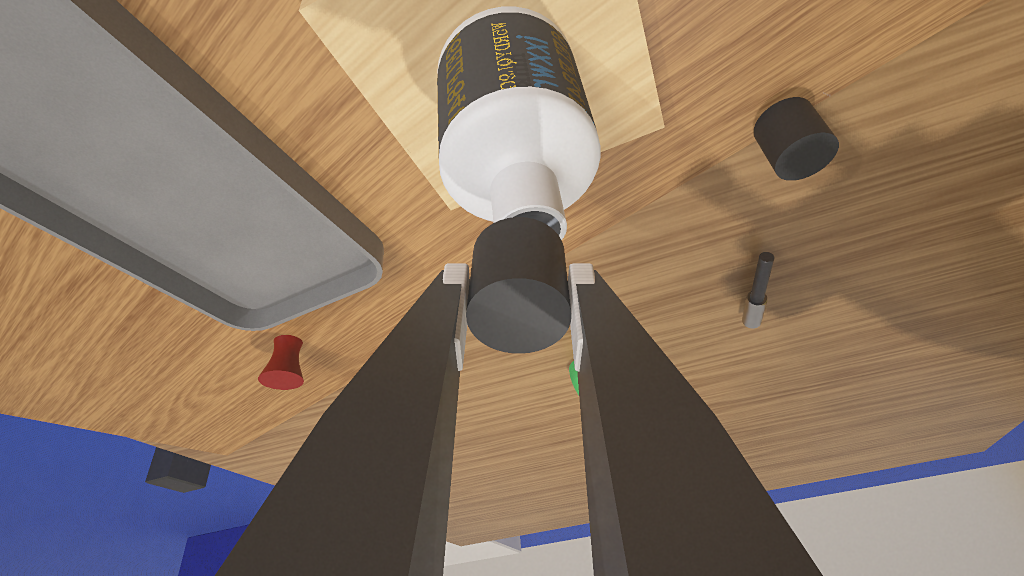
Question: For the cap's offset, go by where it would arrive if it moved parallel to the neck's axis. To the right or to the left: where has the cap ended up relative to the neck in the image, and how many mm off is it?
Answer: To the left, 4.1 mm

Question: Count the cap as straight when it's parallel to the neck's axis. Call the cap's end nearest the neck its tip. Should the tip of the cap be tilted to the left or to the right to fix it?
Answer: The tip should be tilted to the left.

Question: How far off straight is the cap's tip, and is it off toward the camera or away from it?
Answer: 13°, away from the camera

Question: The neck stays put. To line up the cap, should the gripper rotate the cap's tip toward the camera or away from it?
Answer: Rotate the tip 13° toward the camera.

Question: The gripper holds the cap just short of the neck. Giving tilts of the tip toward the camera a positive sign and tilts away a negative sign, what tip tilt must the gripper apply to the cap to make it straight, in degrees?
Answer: +13°
